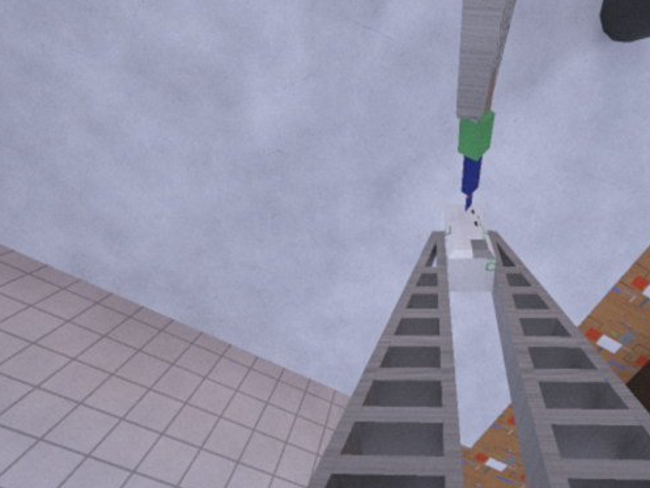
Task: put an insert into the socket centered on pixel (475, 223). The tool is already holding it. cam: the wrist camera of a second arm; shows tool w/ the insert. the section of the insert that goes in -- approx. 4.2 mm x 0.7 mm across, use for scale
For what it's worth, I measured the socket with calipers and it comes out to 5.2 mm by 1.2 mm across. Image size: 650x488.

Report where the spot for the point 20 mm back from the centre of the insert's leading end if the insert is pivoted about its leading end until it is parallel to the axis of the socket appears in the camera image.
(470,158)
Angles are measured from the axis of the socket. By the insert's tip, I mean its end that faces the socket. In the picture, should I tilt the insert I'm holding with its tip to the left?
No
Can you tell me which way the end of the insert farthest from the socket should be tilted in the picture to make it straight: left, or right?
Left
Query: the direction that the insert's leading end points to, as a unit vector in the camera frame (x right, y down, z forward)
[0.05, 0.57, 0.82]
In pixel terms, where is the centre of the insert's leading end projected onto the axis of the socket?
(476,213)
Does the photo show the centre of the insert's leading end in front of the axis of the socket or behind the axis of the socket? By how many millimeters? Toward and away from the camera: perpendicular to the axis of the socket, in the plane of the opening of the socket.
behind, 4.2 mm
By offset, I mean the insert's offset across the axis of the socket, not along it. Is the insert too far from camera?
Yes
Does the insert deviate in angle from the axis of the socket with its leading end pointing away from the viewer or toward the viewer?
away
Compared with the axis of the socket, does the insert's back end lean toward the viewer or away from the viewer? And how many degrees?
toward, 25.6 deg
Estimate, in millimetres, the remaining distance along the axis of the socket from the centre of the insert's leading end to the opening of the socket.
4.4 mm
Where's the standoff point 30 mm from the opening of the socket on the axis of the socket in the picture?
(481,146)
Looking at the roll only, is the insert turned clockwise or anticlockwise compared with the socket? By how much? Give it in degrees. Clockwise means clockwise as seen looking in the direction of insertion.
Unclear from this view: somewhere between 60.0 deg clockwise and 3.0 deg clockwise. I'd look again from closer, or from another side.
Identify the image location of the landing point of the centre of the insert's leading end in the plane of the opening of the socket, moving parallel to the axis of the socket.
(467,218)
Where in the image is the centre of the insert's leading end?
(467,208)
